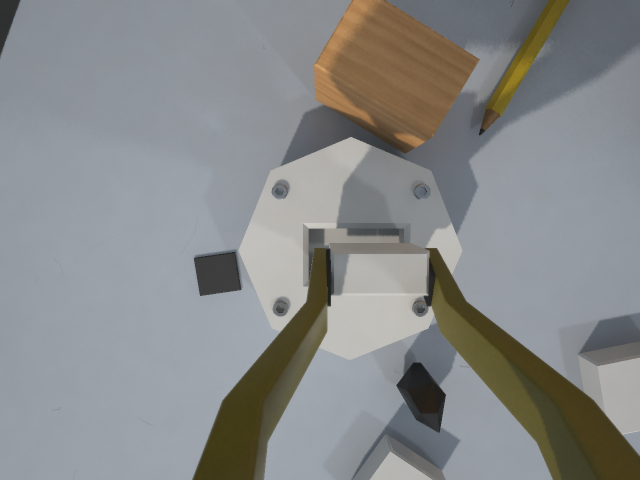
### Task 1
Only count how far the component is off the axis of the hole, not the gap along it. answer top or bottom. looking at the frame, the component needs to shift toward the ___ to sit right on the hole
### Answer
top

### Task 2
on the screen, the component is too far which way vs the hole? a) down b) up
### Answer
a

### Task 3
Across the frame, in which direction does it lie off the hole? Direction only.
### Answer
right
